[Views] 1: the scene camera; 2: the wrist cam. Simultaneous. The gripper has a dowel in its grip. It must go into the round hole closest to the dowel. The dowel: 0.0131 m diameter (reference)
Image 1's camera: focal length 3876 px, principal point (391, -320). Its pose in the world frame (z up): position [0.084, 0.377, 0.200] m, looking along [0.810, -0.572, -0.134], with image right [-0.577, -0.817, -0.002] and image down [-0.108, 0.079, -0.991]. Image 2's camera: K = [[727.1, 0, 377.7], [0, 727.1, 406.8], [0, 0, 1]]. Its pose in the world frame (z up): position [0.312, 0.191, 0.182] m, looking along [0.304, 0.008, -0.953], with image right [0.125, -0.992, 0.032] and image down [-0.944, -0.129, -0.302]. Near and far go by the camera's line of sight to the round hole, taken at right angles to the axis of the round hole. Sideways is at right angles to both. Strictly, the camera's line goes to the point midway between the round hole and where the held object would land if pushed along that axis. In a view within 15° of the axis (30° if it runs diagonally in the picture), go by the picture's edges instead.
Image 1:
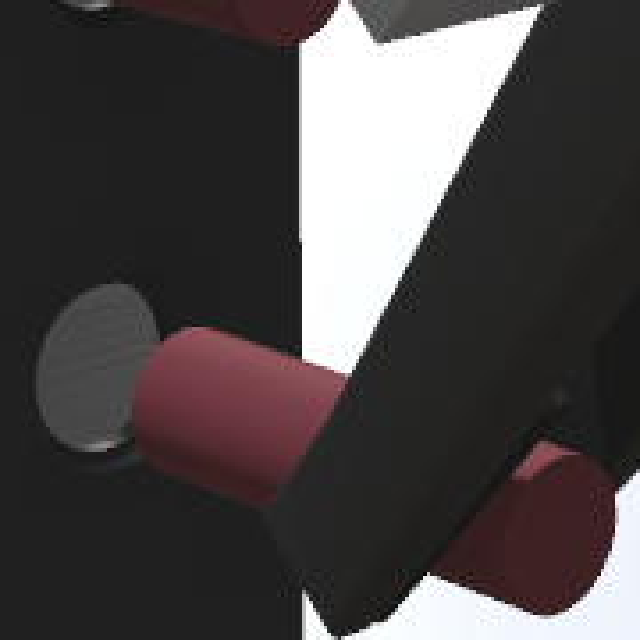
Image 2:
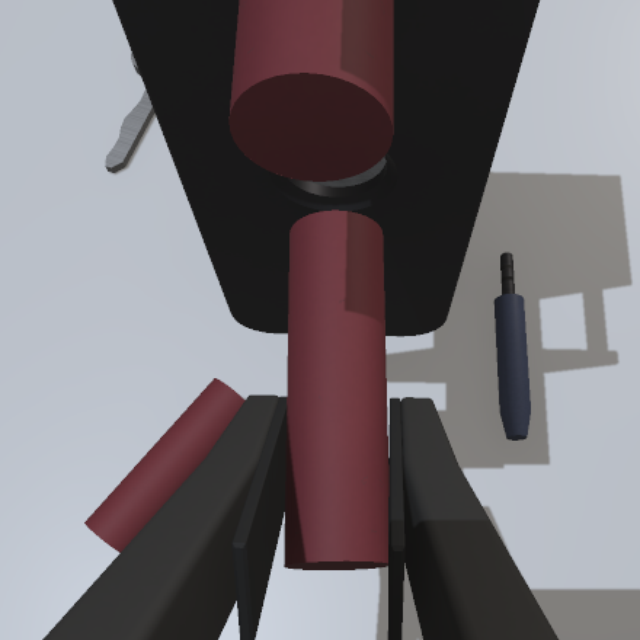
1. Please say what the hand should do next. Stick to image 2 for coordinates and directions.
It's lined up and straight, so push it straight in.
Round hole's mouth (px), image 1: (115, 371)
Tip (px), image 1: (187, 399)
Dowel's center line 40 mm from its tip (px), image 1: (509, 517)
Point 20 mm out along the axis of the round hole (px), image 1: (257, 424)
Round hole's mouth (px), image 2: (333, 175)
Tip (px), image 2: (336, 236)
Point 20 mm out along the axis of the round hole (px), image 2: (329, 301)
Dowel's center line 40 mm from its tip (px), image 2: (337, 519)
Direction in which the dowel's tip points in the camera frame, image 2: [-0.02, -0.96, 0.29]
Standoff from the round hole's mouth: 10 mm
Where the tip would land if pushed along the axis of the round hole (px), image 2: (338, 178)
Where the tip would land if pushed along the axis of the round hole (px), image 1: (121, 374)
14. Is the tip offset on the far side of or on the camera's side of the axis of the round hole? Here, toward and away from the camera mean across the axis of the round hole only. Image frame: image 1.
Far side
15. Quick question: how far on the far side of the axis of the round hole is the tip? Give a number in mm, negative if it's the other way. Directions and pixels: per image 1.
+1
